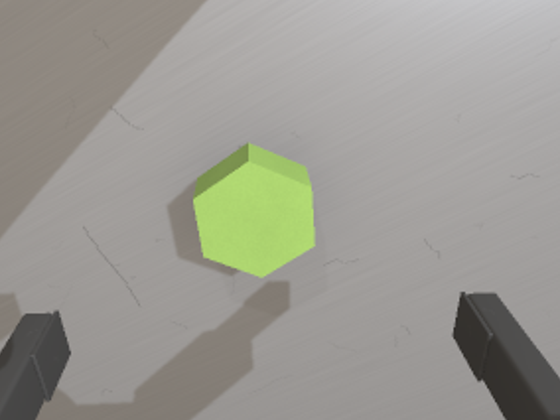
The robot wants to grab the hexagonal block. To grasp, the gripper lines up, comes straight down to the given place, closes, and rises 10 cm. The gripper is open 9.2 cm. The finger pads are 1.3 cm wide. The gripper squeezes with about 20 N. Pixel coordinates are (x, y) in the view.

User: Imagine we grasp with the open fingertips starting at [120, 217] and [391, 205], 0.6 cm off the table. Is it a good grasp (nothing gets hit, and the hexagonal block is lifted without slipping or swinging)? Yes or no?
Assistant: Yes
